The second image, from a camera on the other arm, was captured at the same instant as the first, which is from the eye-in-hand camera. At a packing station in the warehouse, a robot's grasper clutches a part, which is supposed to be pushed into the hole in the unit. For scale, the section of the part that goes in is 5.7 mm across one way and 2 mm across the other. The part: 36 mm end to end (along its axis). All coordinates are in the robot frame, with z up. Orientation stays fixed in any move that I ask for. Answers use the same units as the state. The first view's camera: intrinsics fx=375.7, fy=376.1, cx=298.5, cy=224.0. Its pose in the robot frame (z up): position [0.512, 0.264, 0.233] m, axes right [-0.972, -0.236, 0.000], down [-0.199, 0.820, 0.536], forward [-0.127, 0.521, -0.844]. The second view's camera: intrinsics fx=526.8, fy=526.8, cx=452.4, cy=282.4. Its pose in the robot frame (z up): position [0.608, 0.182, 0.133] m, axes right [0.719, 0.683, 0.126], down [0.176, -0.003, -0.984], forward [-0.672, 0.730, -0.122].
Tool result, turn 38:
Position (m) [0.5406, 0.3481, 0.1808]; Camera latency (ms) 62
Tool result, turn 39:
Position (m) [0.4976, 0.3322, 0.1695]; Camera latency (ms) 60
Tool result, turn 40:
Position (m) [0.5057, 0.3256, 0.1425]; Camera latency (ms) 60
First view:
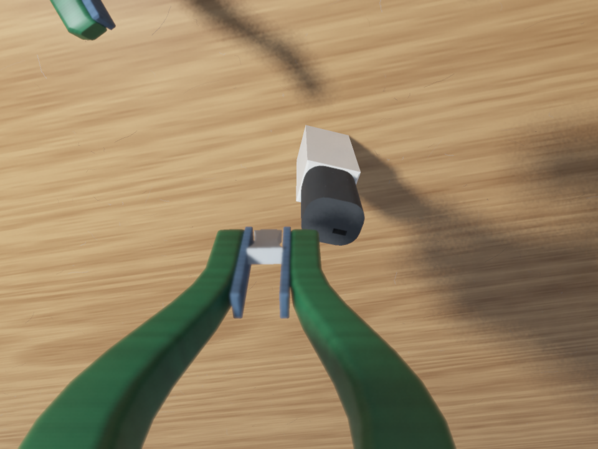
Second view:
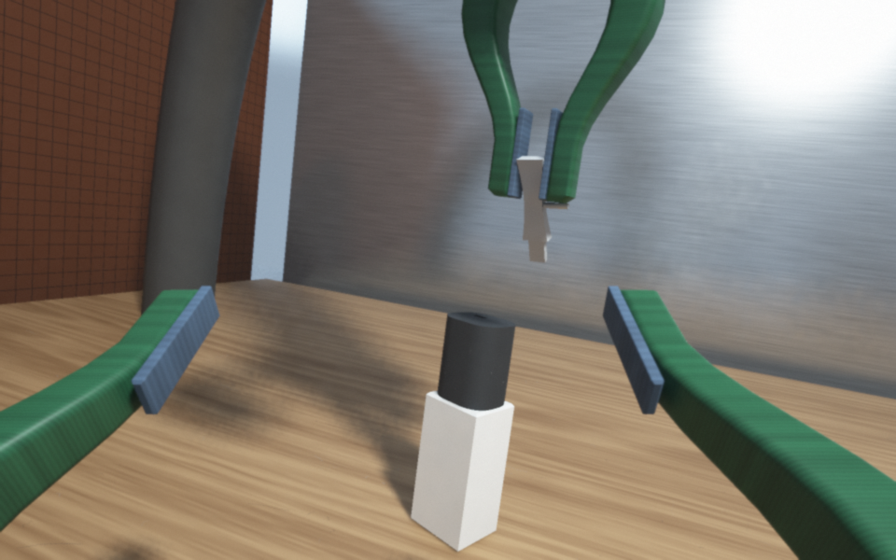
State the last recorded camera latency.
60 ms
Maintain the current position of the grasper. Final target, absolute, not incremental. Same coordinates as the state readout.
[0.5057, 0.3256, 0.1425]
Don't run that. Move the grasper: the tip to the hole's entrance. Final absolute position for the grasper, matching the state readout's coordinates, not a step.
[0.4736, 0.3368, 0.1148]
